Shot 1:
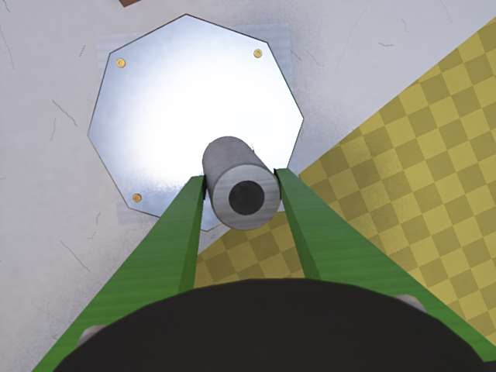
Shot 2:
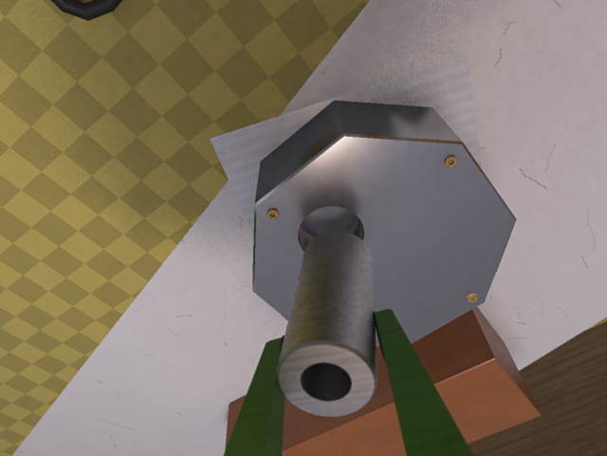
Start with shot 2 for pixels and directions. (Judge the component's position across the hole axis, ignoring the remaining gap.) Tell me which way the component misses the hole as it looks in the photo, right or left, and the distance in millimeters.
Right, 1.0 millimeters
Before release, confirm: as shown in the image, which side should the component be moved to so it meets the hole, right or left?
Left
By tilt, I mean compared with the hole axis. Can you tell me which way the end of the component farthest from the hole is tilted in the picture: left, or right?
Left
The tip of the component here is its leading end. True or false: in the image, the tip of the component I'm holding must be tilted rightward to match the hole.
False
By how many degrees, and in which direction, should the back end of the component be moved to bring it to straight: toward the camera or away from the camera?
6.7°, away from the camera
